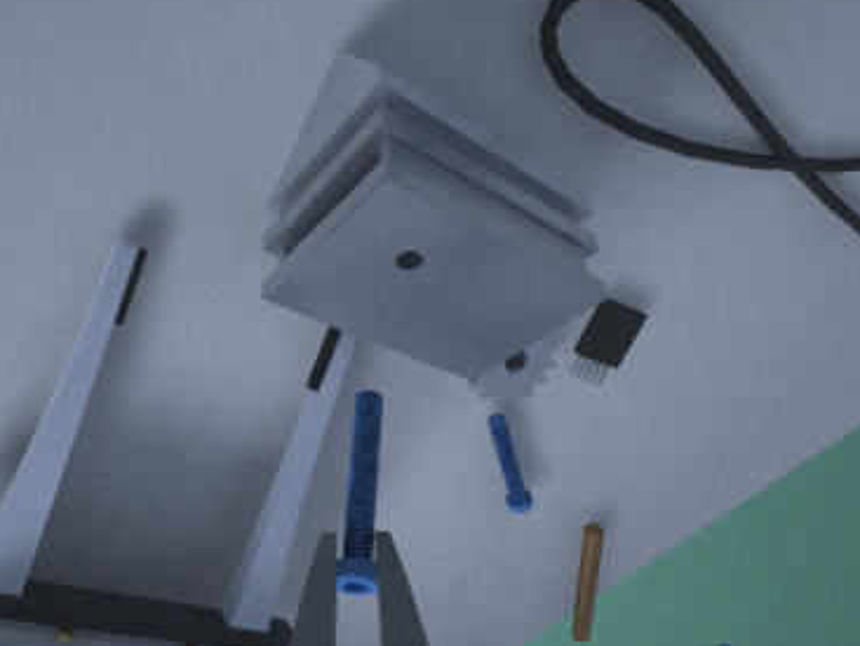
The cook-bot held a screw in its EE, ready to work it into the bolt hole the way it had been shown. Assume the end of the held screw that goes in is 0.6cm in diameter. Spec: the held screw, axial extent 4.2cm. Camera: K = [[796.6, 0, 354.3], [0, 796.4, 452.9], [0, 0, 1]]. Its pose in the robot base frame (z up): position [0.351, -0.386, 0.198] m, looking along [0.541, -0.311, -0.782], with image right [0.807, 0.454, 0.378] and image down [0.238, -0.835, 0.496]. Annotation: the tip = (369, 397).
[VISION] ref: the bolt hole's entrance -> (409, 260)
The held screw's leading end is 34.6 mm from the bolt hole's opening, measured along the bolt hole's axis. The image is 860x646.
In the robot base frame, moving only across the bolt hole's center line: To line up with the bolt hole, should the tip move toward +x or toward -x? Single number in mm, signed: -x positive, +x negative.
-8
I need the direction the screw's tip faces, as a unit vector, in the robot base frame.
[0.13, 0.59, -0.80]
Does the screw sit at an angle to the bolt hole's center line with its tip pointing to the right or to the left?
Right
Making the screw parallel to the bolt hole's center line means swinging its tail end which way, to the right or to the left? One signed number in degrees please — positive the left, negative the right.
-5
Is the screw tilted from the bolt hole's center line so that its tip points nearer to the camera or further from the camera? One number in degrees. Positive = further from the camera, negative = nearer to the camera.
5
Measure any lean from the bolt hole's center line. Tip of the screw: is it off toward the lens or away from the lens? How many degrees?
Away from the lens, 5°
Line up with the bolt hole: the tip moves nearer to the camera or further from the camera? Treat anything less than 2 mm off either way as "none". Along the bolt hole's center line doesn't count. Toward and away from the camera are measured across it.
none
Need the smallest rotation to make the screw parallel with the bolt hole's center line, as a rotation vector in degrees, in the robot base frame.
[1, 6, 4]
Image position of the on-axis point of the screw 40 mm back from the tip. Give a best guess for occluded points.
(355, 577)
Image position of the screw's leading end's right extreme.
(383, 397)
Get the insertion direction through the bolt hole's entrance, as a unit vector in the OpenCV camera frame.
[-0.02, -0.90, 0.43]
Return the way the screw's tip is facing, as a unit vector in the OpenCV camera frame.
[0.07, -0.86, 0.51]
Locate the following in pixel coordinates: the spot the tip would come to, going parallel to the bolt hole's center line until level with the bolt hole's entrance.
(364, 264)
